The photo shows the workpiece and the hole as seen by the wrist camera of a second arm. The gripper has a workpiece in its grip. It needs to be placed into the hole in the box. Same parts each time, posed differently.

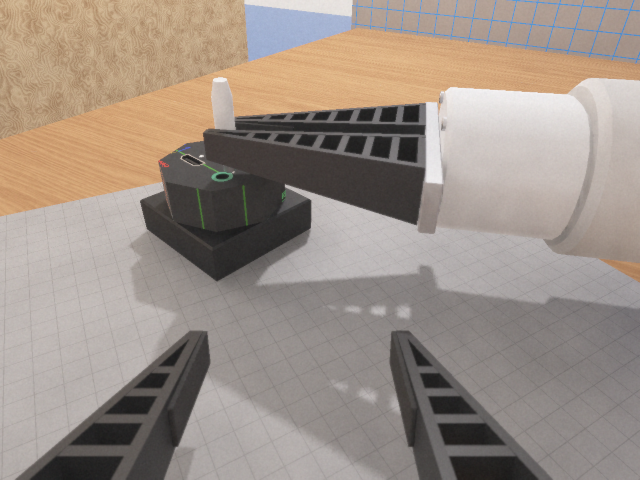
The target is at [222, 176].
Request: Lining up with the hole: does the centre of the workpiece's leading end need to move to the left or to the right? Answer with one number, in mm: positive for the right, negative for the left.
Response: -3.7
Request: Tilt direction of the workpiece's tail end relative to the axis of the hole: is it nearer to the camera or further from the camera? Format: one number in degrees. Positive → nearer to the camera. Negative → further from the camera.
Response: 3
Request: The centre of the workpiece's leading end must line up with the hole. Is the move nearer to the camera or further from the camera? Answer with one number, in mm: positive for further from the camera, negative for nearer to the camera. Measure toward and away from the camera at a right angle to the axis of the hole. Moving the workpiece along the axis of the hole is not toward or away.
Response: -0.5
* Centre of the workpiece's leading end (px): [229, 171]
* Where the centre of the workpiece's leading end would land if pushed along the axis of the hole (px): [230, 175]

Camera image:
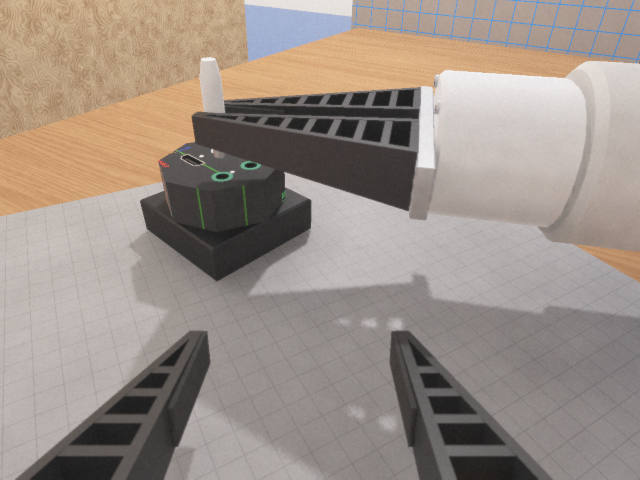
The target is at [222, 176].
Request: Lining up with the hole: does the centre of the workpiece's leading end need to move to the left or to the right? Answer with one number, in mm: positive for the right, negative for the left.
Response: 0.0
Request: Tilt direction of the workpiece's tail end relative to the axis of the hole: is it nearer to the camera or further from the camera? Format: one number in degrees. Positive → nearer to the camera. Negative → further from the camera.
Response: 0
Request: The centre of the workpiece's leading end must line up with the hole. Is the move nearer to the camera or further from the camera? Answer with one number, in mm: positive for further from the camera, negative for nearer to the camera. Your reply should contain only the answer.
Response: 0.0
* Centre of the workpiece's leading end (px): [220, 156]
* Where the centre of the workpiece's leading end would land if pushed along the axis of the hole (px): [222, 176]

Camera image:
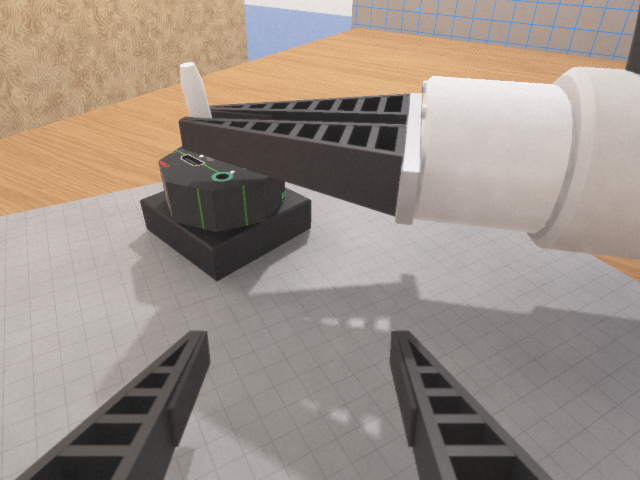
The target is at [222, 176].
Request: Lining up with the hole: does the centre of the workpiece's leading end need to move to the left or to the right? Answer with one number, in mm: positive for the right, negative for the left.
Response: 3.5
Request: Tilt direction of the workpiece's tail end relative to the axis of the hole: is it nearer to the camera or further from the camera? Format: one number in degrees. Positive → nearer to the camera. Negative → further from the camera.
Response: 2
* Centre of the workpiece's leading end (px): [212, 159]
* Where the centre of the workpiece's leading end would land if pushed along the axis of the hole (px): [214, 177]

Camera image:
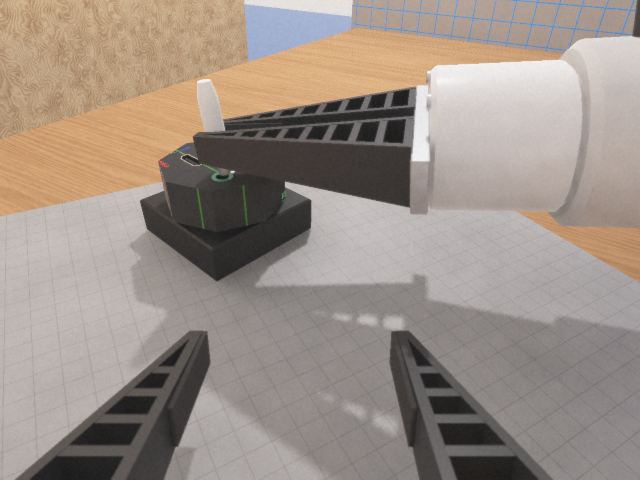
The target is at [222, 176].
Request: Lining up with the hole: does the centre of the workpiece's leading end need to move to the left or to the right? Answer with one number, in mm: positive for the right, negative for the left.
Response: -1.2
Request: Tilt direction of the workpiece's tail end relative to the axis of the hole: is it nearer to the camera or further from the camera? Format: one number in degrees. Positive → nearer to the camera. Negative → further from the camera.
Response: -4
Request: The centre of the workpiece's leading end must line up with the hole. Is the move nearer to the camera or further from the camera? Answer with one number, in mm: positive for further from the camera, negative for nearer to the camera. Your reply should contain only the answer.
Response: 0.7
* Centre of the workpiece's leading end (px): [224, 174]
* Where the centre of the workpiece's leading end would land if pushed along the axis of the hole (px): [225, 177]

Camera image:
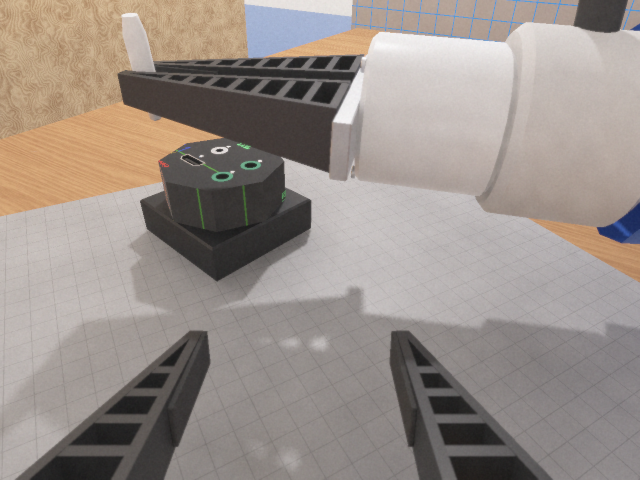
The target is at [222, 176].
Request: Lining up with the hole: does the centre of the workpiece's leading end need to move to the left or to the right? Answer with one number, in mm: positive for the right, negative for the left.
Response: 24.8
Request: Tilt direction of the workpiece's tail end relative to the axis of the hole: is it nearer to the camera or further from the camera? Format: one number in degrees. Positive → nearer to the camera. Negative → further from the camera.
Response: 6
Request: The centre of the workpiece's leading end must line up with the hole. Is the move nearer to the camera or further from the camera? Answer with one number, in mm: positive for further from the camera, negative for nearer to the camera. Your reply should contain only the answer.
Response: -11.5
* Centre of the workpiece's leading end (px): [156, 118]
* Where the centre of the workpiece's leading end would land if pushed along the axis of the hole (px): [166, 172]
